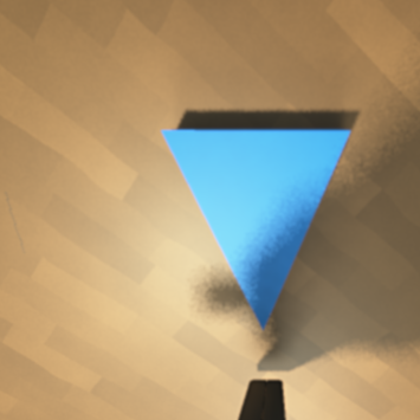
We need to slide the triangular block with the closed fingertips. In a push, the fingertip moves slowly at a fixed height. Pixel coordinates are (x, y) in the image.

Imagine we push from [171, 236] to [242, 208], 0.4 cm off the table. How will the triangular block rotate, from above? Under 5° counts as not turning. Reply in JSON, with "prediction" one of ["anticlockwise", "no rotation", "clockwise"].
{"prediction": "no rotation"}
